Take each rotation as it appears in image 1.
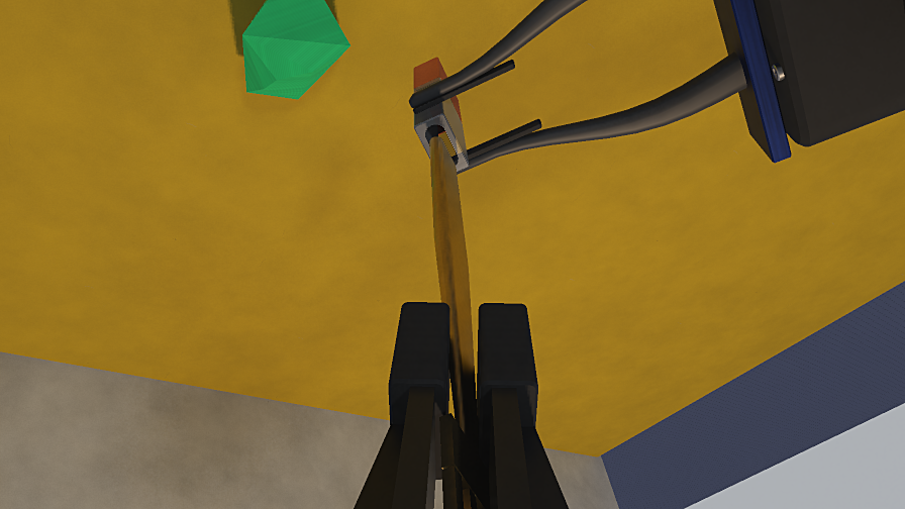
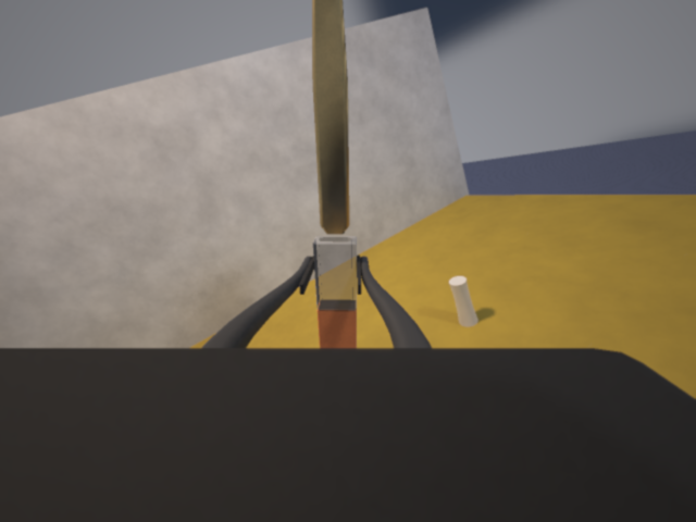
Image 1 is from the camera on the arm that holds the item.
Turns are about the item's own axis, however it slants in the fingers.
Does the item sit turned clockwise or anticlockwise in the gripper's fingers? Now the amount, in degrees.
Anticlockwise, 25°
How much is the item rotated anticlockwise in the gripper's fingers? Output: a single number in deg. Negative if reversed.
+25
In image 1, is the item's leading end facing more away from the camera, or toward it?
Away
